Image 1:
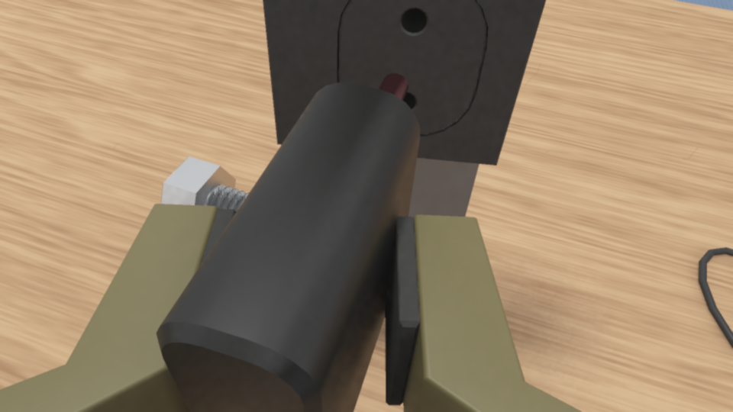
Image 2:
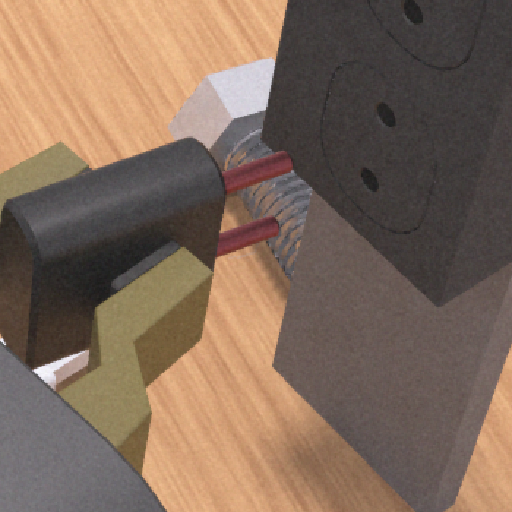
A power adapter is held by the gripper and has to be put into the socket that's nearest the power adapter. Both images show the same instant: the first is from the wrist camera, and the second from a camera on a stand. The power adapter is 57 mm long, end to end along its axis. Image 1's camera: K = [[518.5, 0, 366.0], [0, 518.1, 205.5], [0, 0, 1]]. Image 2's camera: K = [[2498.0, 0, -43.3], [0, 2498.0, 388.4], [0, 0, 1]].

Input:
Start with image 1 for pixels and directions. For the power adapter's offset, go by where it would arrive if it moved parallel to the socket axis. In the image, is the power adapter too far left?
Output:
Yes
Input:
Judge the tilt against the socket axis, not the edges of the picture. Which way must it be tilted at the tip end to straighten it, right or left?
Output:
left
